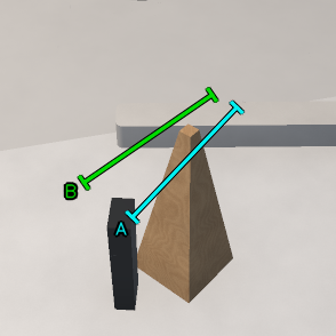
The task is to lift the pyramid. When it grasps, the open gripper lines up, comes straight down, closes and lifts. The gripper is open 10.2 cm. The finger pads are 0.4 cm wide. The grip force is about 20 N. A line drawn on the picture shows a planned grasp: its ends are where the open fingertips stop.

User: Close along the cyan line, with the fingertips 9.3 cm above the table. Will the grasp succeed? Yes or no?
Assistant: Yes
